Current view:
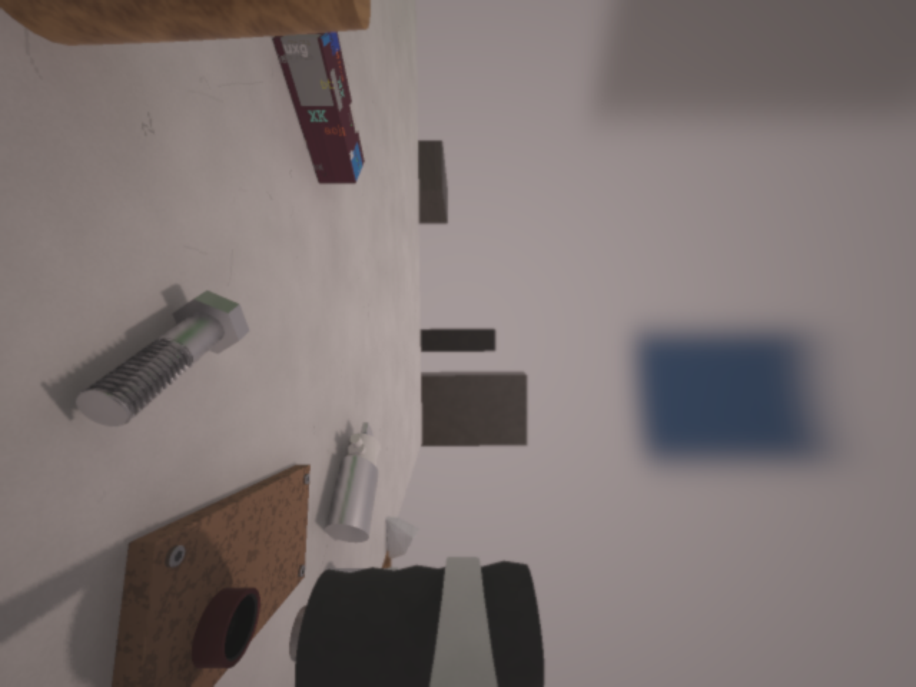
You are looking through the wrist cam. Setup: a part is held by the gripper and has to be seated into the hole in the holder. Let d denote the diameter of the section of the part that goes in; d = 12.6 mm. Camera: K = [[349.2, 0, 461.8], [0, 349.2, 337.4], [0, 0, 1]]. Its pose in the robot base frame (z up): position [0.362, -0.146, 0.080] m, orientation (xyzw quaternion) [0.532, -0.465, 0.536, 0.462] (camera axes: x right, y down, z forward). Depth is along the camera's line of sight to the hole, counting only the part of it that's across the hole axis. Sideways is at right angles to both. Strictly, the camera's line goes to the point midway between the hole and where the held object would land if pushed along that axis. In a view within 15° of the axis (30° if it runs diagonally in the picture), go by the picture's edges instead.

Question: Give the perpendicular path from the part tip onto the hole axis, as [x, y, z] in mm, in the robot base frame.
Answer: [0.2, -2.8, 0.0]
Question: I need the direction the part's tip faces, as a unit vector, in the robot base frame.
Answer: [-0.04, 0.00, -1.00]
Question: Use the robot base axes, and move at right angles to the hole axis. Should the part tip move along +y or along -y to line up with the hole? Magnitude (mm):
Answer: 2.8 mm -y
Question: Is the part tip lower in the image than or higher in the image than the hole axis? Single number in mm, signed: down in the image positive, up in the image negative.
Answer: 1.6
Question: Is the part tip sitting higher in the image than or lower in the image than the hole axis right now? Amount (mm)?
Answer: 1.6 mm lower
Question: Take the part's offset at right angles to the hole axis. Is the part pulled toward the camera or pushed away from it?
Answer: pulled
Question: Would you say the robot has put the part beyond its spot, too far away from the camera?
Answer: No
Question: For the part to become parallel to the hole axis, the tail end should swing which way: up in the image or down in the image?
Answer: down
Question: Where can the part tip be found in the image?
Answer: [299, 632]
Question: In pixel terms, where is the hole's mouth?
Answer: [242, 625]
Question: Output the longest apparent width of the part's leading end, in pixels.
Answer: 55
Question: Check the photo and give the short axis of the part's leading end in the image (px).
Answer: 16
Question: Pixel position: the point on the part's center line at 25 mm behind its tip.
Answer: [386, 628]
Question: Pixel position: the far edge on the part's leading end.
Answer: [306, 632]
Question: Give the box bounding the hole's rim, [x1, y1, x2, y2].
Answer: [226, 595, 256, 658]
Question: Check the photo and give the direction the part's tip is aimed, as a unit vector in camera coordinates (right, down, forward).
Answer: [-1.00, 0.05, 0.00]
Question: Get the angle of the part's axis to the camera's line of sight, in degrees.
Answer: 68.9
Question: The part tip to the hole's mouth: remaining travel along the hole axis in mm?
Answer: 18.1 mm
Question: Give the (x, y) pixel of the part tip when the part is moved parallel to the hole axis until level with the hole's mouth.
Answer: [236, 633]
